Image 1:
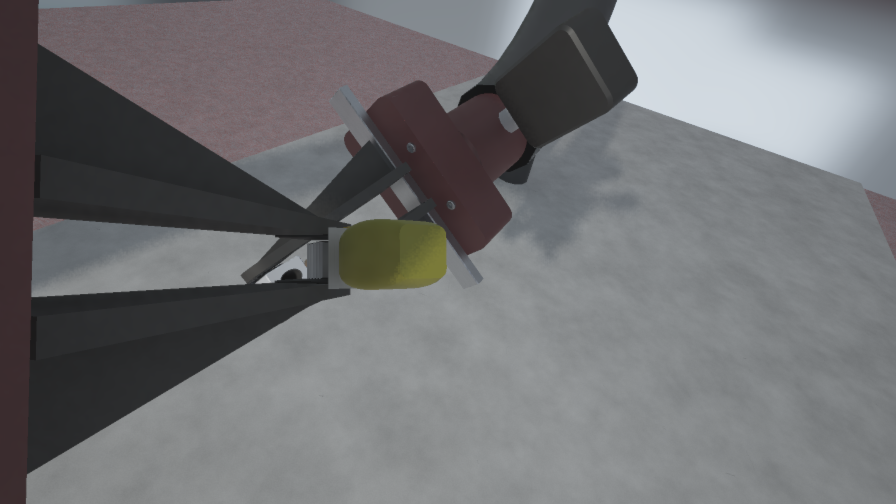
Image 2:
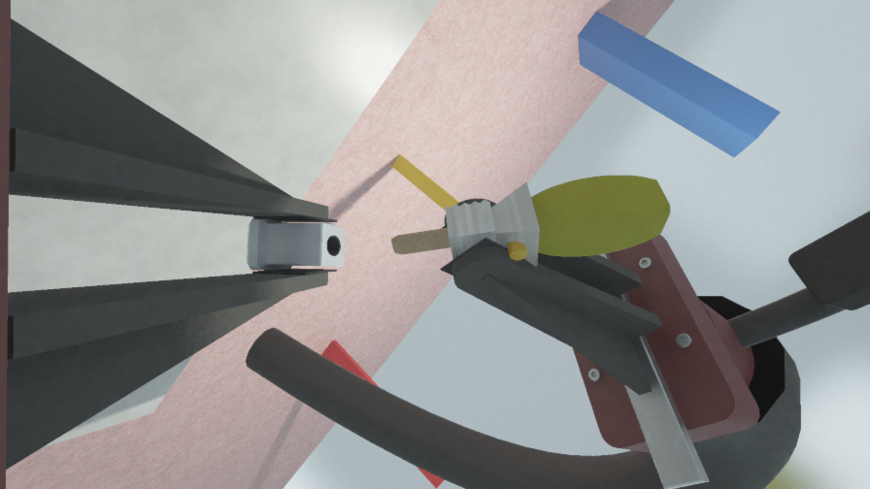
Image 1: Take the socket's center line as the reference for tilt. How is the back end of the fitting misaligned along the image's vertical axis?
Tilted down
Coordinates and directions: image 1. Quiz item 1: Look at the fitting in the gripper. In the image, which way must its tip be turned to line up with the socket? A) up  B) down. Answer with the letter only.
B
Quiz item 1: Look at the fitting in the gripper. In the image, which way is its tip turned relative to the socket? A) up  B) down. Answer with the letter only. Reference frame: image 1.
A
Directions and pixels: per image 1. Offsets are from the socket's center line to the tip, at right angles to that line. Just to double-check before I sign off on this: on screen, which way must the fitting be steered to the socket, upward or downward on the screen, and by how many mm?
Downward, 1.1 mm
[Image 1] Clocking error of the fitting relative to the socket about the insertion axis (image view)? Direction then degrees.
CW 32 deg
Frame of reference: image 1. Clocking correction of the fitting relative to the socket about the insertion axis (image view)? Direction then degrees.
CCW 32 deg
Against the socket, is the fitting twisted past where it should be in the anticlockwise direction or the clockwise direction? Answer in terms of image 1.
clockwise
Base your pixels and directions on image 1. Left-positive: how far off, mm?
-1.2 mm
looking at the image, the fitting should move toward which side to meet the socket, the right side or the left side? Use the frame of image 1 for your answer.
the left side
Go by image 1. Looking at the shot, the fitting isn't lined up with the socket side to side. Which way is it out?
Right
